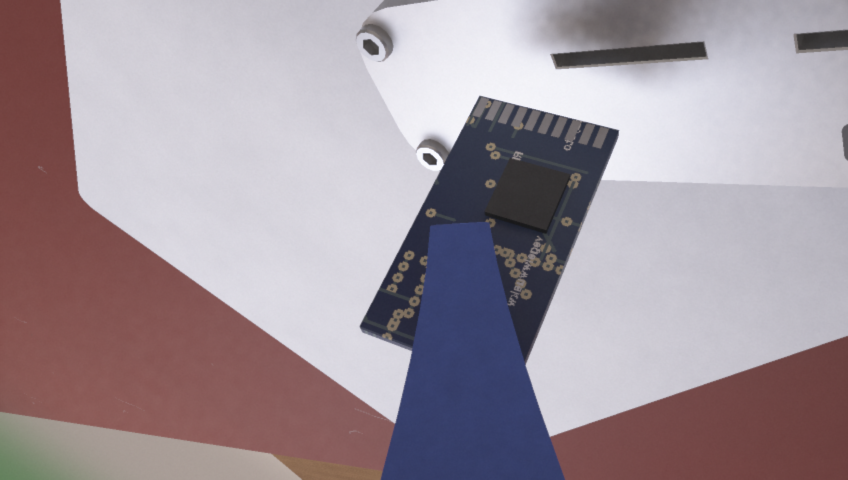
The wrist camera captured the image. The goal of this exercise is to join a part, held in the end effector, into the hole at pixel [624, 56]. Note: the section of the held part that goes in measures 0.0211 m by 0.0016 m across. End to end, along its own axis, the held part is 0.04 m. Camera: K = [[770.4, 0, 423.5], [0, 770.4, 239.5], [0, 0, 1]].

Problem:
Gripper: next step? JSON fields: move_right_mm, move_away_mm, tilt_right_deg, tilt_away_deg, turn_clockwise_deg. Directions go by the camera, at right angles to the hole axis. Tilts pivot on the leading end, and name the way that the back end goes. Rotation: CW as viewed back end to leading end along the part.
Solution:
{"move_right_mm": 4.9, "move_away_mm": -10.5, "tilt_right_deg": -6, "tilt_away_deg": -7, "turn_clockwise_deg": -22}
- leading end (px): (547, 114)
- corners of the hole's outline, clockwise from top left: (551, 55), (702, 42), (706, 57), (556, 68)
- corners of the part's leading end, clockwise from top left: (479, 94), (619, 129), (619, 136), (480, 101)
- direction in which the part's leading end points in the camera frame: [0.41, -0.81, 0.41]
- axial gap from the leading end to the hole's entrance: 6.5 mm
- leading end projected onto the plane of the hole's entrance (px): (565, 87)
